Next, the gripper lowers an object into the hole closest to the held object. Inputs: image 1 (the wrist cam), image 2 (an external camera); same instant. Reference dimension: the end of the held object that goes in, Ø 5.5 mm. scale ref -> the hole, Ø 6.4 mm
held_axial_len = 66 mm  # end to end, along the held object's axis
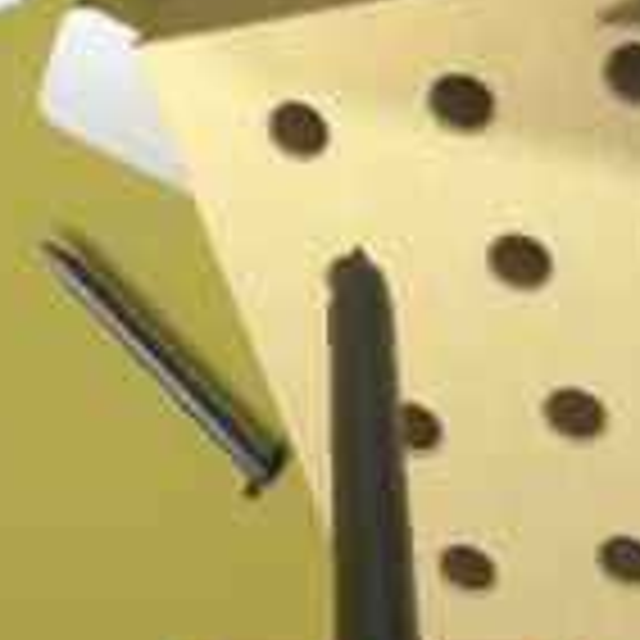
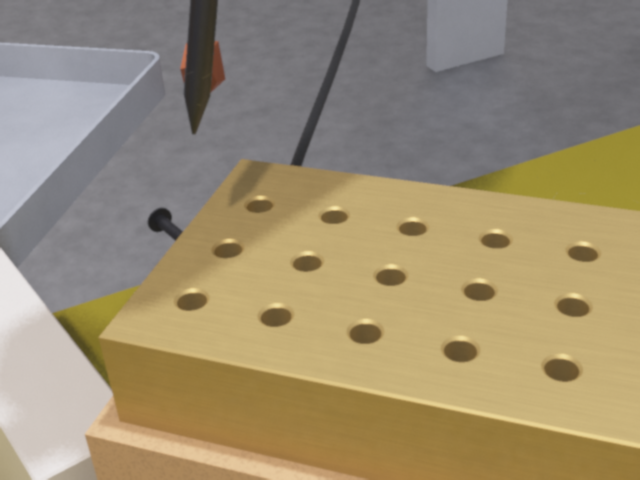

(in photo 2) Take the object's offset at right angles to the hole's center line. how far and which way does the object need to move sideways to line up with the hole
4 mm right

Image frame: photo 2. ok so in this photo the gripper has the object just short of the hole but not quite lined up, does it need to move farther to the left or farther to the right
farther to the right

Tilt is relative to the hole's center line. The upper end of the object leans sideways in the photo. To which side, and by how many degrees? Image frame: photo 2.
Right, 12°

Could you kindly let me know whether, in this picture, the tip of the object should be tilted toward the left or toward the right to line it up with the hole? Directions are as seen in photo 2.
The tip should be tilted toward the right.

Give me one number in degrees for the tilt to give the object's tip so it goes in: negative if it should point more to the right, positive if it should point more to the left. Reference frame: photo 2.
-12°

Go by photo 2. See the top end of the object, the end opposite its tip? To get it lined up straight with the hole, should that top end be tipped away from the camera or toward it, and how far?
Toward the camera, 13 degrees.

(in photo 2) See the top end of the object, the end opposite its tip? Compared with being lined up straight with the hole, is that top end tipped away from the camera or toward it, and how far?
Away from the camera, 13 degrees.
